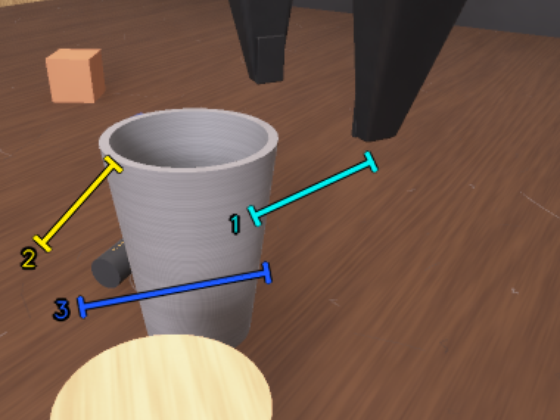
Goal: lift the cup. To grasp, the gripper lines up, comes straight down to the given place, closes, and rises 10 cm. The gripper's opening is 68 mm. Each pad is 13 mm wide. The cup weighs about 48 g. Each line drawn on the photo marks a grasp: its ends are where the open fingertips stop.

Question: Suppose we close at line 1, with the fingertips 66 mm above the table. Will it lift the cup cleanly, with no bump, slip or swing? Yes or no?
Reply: No
